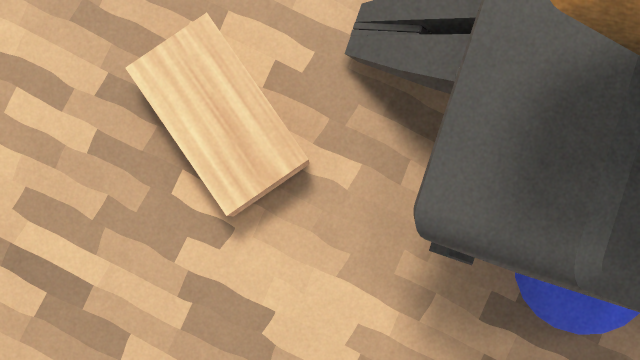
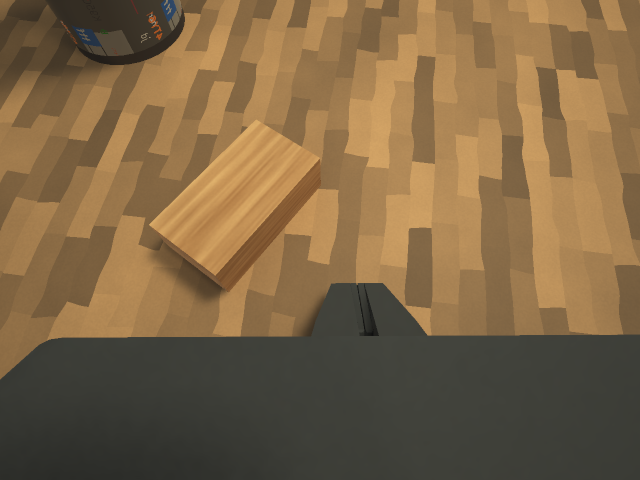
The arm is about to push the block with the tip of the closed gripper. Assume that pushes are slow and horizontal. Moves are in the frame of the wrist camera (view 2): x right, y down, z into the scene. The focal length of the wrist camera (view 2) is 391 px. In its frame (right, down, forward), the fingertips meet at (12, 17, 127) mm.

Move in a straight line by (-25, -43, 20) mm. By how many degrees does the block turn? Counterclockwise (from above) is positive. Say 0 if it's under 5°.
30

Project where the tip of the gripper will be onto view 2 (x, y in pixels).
(286, 170)
